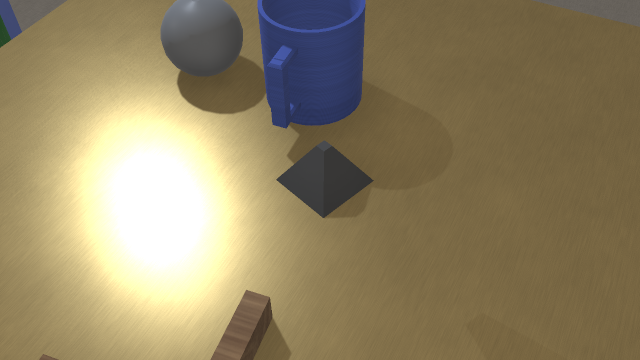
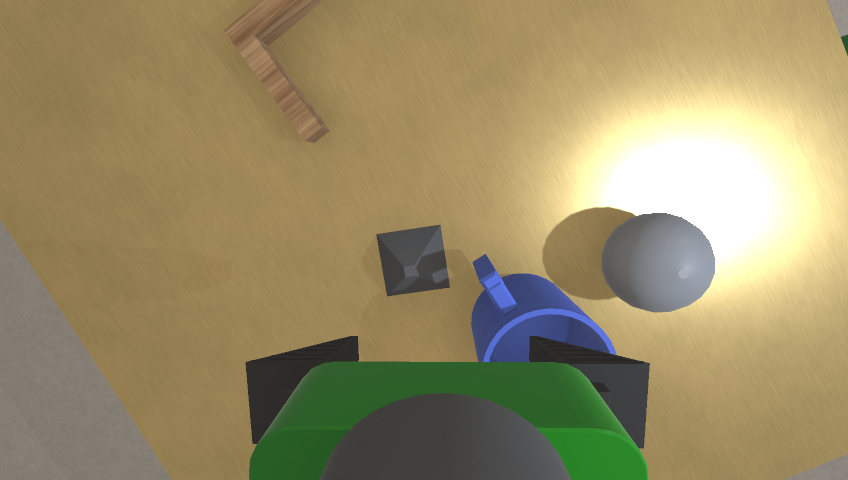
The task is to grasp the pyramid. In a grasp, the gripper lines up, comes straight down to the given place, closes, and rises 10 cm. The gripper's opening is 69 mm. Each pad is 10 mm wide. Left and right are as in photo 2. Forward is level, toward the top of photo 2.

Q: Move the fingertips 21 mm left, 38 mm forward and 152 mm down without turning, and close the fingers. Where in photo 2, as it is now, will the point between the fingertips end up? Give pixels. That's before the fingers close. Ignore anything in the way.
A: (414, 217)

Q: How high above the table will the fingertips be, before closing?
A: 19 mm

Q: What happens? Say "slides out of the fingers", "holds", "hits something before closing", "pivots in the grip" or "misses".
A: misses

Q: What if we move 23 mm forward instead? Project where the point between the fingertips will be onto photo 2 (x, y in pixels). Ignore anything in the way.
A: (443, 292)

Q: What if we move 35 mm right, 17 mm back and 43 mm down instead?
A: (511, 345)

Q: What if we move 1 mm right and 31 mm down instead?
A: (445, 321)

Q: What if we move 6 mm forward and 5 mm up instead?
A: (443, 338)

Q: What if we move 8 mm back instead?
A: (443, 366)

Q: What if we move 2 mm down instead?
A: (443, 345)

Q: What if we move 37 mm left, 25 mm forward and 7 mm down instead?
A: (355, 282)

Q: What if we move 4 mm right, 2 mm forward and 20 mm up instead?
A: (455, 366)
